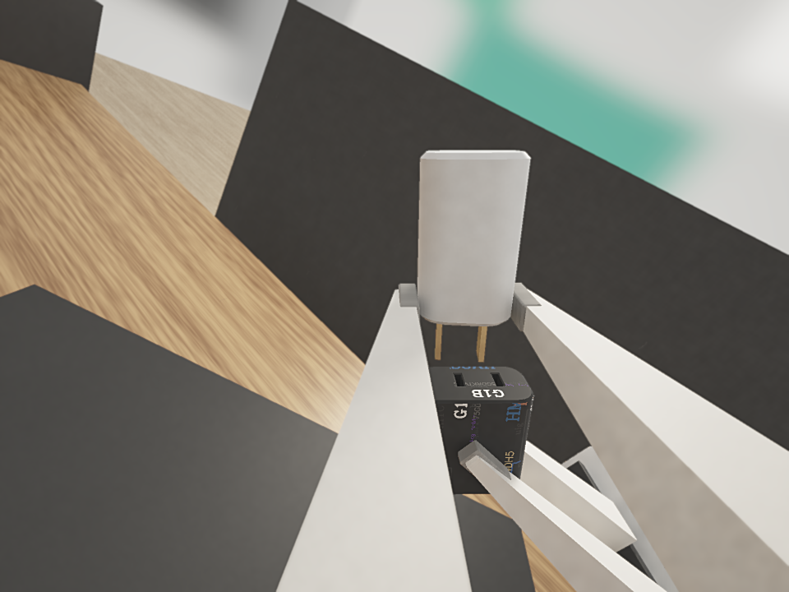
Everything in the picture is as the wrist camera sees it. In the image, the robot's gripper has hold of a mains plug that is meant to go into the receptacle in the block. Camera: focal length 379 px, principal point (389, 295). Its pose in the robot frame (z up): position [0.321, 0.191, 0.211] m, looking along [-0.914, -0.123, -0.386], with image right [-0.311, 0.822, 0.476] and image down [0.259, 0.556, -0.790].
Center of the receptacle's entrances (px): (478, 379)
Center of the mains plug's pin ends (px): (458, 356)
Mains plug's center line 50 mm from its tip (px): (470, 187)
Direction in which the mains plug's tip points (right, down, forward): [0.01, 0.93, 0.38]
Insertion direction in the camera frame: [0.00, 0.93, 0.36]
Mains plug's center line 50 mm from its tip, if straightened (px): (470, 186)
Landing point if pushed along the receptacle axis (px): (456, 389)

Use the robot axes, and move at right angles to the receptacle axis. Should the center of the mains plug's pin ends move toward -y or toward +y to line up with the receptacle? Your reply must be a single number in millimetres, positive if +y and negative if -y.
+5.0

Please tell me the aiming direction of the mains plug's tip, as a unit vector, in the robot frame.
[-0.11, 0.47, -0.87]

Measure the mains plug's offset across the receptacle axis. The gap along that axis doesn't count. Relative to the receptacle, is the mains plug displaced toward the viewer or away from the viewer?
Toward the viewer

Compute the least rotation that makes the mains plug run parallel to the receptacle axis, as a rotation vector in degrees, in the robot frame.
[0, -1, -1]

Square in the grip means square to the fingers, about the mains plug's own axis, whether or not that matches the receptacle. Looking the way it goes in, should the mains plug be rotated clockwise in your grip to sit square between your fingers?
No

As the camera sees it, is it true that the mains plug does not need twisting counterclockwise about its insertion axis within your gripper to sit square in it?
No

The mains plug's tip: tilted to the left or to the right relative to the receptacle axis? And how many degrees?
0 degrees

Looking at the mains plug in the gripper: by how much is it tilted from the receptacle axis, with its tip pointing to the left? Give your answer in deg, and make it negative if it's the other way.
0

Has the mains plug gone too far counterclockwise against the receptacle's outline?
No

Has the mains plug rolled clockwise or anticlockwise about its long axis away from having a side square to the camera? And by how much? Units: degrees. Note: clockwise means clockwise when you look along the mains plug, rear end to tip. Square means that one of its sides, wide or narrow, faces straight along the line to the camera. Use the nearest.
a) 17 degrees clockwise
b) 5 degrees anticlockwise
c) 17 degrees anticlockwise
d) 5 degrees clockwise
b
